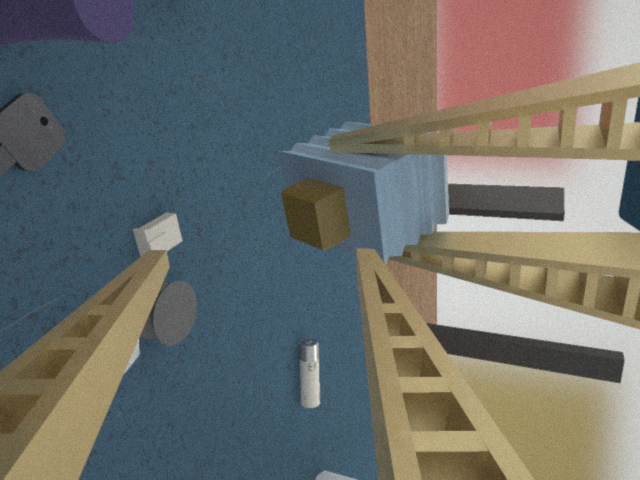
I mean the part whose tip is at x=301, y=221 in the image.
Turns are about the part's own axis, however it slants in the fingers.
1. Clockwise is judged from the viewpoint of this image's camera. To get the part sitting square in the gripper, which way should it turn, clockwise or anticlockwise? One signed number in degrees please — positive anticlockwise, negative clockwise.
-1
